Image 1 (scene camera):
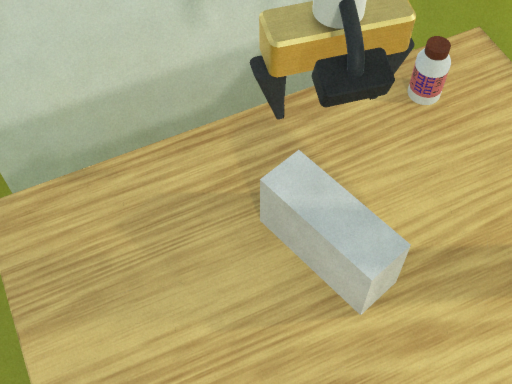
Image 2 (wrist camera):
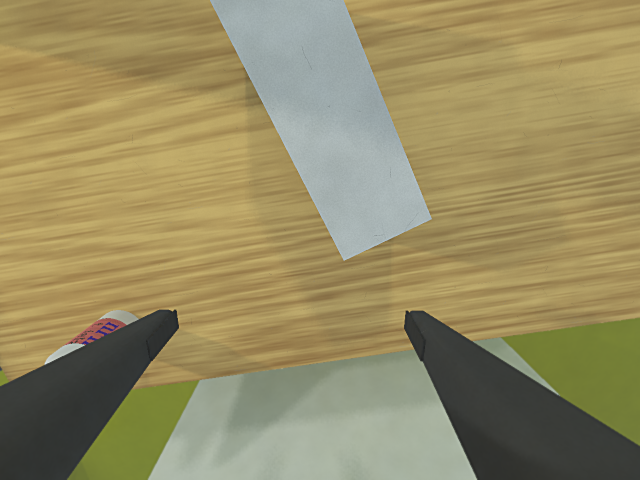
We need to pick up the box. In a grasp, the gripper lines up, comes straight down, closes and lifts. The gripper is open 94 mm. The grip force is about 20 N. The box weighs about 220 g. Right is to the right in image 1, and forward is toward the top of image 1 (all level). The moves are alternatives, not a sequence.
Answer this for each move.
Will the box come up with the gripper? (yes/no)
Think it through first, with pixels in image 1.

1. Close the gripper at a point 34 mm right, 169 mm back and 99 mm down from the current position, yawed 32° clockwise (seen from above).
Open fingertips: (315, 283) and (405, 307)
Their height above the table: 54 mm
Way in: clear.
The fingers overlap it by 35 mm from their tips.
They meet a corner or a slope.
That's too steep for friction to hold.
Answer: no

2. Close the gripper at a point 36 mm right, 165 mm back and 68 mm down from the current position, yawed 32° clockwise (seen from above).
Open fingertips: (320, 266) and (412, 290)
Their height above the table: 85 mm
Way in: clear.
The fingers overlap it by 4 mm from their tips.
They only catch its edge, so the first finger pushes it aside.
Answer: no

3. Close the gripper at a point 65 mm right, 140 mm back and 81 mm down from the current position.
Open fingertips: (347, 272) and (432, 250)
Their height above the table: 73 mm
Way in: clear.
The fingers overlap it by 17 mm from their tips.
They meet a corner or a slope.
That's too steep for friction to hold.
Answer: no

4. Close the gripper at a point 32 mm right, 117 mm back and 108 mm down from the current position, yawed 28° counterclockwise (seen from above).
Open fingertips: (323, 280) and (382, 228)
Their height above the table: 46 mm
Way in: clear.
The fingers overlap it by 44 mm from their tips.
Width at the pads: 58 mm
Once gripped, the pads press on it head-on.
Weight: about 220 g
Center of mass: (329, 231), 37 mm horizontally from the middle of where it's gripped
The pads can hold that.
Answer: yes

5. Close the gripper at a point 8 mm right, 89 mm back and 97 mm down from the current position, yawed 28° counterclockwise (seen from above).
Open fingertips: (300, 252) and (359, 201)
Their height above the table: 57 mm
Way in: clear.
The fingers overlap it by 33 mm from their tips.
Width at the pads: 58 mm
Once gripped, the pads press on it head-on.
Weight: about 220 g
Center of mass: (329, 231), 2 mm horizontally from the middle of where it's gripped
The pads can hold that.
Answer: yes

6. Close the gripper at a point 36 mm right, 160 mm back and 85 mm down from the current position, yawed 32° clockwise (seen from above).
Open fingertips: (318, 269) and (409, 293)
Their height above the table: 68 mm
Way in: clear.
The fingers overlap it by 21 mm from their tips.
They meet a corner or a slope.
That's too steep for friction to hold.
Answer: no

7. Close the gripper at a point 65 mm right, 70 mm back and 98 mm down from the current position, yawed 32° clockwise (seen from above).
Open fingertips: (339, 201) and (422, 222)
Their height above the table: 56 mm
Way in: a finger hits the box at (341, 186).
Answer: no

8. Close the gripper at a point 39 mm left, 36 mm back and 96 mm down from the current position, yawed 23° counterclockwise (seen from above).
Open fingertips: (254, 207) and (317, 164)
Their height above the table: 58 mm
Way in: clear.
The fingers overlap it by 32 mm from their tips.
Width at the pads: 59 mm
Once gripped, the pads press on it head-on.
Weight: about 220 g
Center of mass: (329, 231), 71 mm horizontally from the middle of where it's gripped
The pads can hold that.
Answer: yes
